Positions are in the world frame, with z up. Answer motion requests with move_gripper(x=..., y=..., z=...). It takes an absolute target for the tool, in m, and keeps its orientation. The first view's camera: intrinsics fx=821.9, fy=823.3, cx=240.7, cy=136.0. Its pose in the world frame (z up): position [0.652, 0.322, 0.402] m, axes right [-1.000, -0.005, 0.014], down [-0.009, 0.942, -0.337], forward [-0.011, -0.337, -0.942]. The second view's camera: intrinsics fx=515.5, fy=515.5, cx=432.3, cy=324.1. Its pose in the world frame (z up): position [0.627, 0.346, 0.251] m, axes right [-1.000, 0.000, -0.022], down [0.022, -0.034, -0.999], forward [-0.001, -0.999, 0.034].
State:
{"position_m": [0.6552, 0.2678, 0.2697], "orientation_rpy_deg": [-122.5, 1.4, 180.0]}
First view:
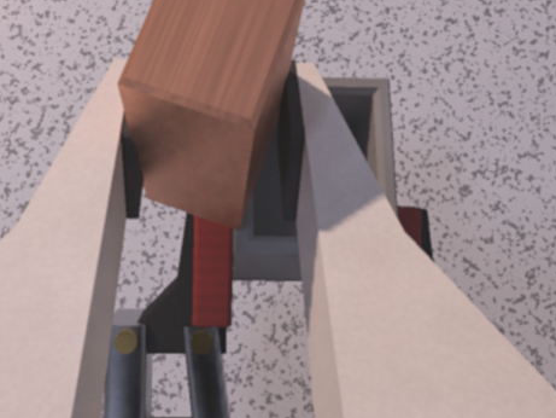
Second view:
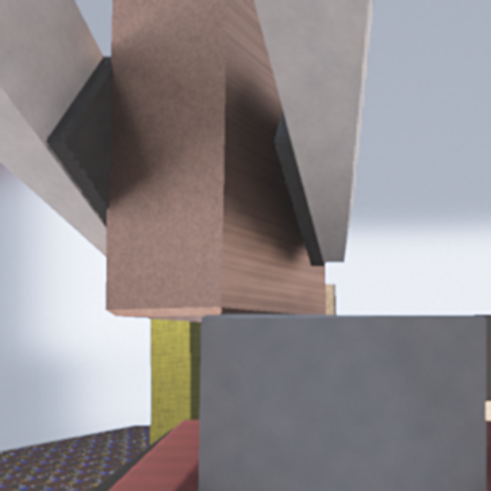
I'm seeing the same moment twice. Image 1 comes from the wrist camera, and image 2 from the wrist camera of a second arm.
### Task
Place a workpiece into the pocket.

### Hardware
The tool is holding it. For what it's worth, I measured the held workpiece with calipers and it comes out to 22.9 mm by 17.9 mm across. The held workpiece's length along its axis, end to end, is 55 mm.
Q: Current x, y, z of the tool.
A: [0.6552, 0.2678, 0.2697]
